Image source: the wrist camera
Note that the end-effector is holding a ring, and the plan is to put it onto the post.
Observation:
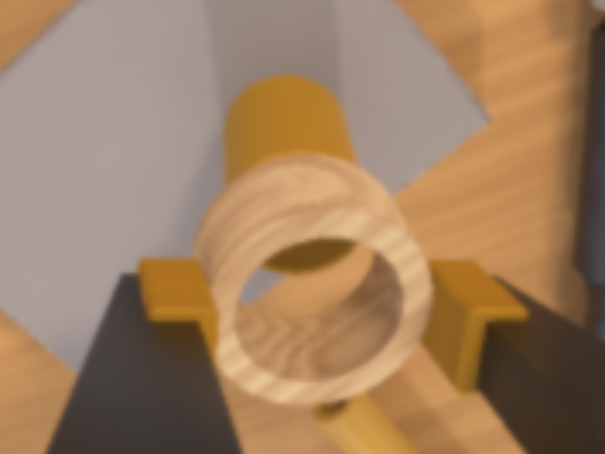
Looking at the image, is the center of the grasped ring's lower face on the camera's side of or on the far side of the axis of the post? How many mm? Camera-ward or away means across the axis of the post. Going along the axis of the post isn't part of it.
2.4 mm to the far side
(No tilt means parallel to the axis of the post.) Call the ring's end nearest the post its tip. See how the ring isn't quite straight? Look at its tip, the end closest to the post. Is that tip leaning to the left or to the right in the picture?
Left
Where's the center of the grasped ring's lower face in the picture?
[298, 250]
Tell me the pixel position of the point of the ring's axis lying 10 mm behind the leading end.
[313, 294]
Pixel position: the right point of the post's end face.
[354, 215]
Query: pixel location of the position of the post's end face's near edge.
[291, 173]
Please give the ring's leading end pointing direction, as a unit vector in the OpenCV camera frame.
[-0.06, -0.49, 0.87]
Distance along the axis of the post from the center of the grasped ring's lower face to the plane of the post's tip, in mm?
2.5 mm
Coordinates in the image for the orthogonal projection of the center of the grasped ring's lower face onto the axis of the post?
[299, 233]
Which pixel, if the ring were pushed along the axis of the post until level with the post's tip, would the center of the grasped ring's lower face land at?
[296, 240]
